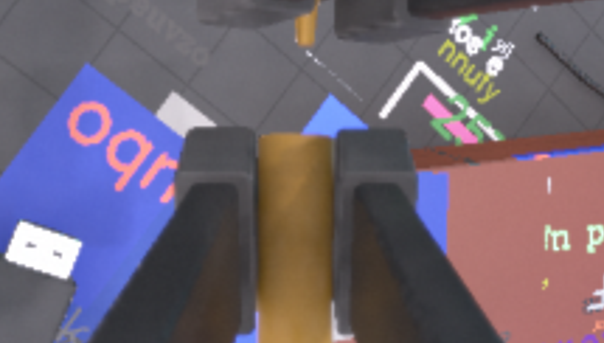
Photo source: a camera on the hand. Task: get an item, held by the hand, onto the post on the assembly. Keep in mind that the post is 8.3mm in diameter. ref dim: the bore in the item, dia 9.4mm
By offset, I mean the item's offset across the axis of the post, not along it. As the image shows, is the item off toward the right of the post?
No
